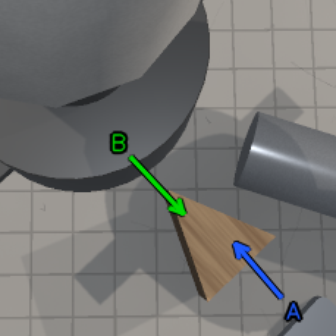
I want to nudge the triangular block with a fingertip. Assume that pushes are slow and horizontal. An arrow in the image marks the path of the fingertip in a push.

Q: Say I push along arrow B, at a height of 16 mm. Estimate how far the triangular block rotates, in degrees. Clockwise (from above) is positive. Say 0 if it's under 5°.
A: 0
